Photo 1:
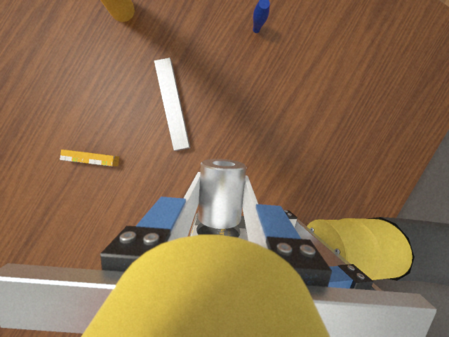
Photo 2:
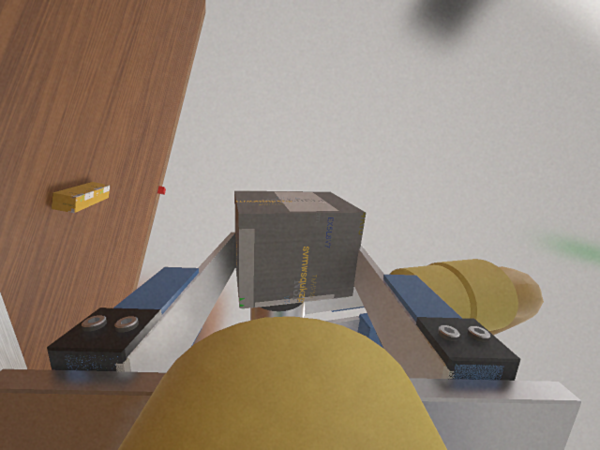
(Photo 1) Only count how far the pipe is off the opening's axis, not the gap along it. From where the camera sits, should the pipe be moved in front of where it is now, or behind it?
in front

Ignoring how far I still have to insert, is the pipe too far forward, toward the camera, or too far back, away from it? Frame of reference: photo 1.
It's too far back.
